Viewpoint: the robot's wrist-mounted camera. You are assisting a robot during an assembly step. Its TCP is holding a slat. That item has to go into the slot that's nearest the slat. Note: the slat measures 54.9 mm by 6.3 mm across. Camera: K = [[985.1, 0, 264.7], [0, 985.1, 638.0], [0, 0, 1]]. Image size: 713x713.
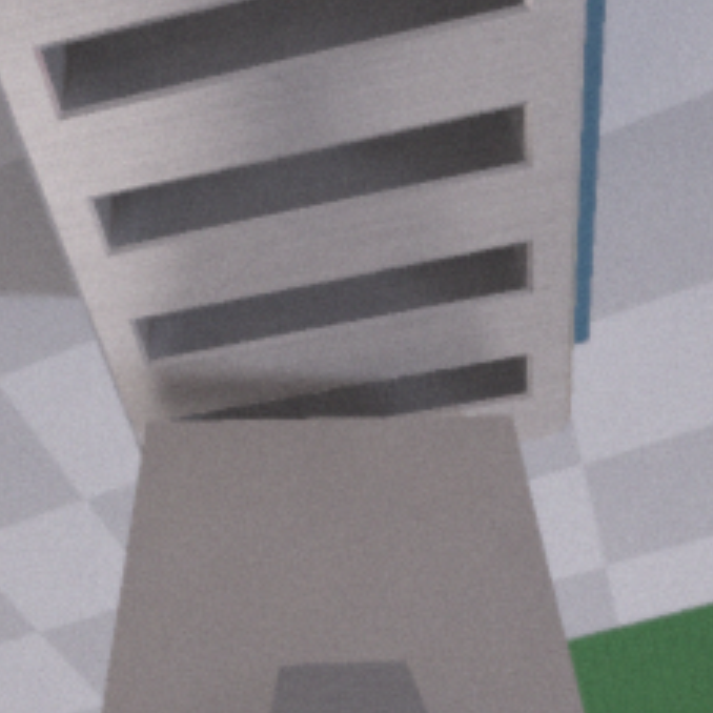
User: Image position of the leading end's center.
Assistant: [327, 434]
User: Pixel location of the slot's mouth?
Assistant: [347, 408]
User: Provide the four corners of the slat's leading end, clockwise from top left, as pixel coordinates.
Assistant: [146, 421], [512, 414], [505, 447], [151, 453]
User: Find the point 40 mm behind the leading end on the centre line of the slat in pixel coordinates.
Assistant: [335, 631]
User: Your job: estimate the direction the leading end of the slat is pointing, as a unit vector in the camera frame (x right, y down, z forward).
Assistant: [0.02, -0.76, 0.65]
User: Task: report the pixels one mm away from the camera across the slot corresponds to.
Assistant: 5.2
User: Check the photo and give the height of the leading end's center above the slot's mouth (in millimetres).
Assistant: 6 mm
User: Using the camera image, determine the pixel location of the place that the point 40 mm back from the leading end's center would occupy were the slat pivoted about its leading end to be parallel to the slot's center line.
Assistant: [345, 634]
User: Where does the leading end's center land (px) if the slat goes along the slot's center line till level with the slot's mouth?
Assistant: [325, 410]
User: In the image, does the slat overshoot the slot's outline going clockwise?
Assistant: Yes.
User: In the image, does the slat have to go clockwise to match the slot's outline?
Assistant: No.
